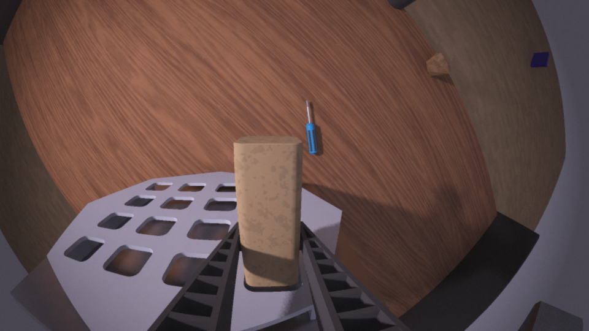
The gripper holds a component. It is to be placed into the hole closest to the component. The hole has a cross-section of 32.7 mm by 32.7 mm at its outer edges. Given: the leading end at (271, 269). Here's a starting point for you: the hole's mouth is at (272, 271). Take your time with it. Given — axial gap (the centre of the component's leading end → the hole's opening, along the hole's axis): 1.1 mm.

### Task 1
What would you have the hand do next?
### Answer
It's lined up and straight, so guide it straight in.
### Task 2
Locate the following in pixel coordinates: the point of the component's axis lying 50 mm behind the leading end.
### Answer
(268, 190)
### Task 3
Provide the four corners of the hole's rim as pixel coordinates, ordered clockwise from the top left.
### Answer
(246, 255), (296, 254), (304, 290), (242, 291)
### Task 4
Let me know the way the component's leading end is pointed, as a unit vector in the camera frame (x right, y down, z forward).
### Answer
[-0.02, 0.97, 0.24]
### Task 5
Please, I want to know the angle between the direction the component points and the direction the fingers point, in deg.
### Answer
90°
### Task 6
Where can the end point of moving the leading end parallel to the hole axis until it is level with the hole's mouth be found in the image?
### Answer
(271, 270)
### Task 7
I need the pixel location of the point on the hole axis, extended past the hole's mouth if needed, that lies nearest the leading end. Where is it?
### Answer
(272, 270)
